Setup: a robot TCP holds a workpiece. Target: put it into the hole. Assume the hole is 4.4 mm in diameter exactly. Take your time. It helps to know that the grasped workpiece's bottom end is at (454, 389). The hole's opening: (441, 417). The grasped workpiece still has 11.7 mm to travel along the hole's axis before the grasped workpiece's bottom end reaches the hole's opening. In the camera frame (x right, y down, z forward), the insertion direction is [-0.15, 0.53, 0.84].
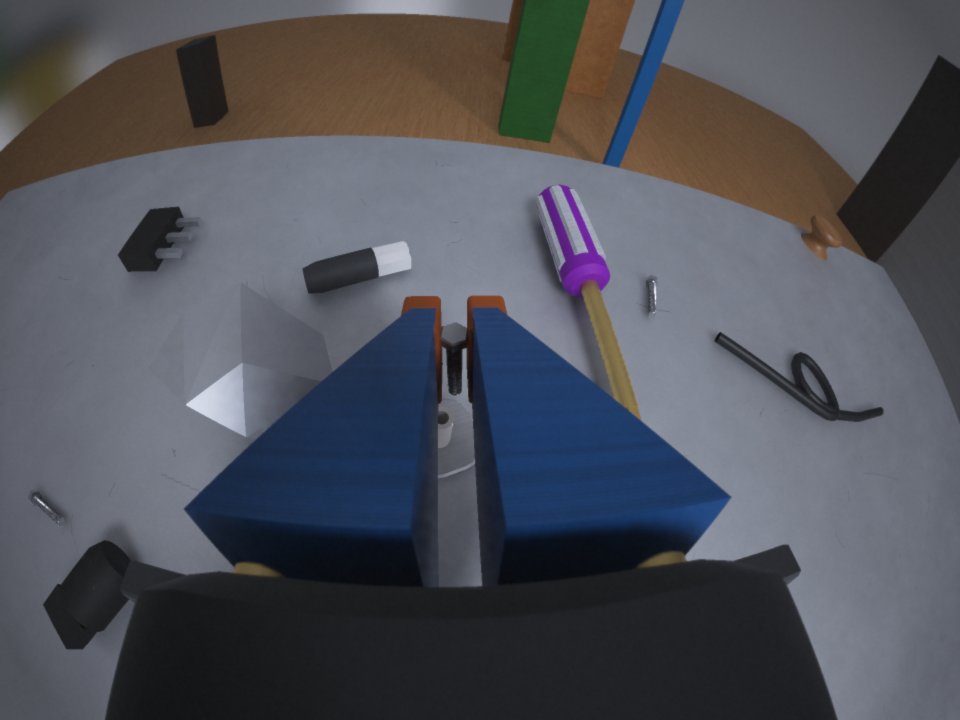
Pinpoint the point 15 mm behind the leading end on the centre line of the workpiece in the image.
(454, 358)

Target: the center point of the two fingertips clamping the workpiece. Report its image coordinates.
(454, 332)

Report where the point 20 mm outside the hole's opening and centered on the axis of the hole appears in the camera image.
(445, 385)

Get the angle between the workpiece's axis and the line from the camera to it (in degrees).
30.4

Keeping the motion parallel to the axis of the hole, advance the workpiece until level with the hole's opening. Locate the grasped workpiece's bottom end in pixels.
(451, 407)

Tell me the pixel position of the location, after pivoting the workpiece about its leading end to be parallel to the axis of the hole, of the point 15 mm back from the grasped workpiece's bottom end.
(459, 361)

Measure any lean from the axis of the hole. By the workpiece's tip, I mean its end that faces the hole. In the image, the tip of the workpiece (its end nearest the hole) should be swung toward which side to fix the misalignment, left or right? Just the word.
left

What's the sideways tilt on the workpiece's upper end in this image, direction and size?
Left, 5.4°

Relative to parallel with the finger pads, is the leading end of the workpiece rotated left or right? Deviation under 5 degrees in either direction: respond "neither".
neither

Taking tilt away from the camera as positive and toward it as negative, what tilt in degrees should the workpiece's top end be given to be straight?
-1.9°

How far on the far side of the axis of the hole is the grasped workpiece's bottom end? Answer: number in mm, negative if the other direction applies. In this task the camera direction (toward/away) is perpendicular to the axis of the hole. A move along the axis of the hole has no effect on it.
3.7

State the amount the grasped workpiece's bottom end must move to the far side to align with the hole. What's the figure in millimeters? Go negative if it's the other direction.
-3.7
